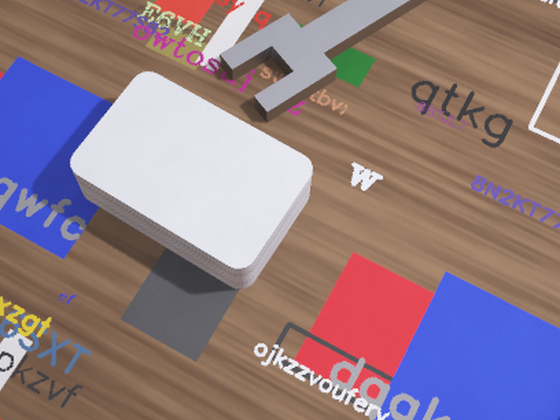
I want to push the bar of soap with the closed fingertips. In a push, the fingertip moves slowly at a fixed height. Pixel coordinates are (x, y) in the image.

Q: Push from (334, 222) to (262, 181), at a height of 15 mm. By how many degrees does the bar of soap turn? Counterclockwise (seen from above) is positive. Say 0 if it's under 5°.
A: 9

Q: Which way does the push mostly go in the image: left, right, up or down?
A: left
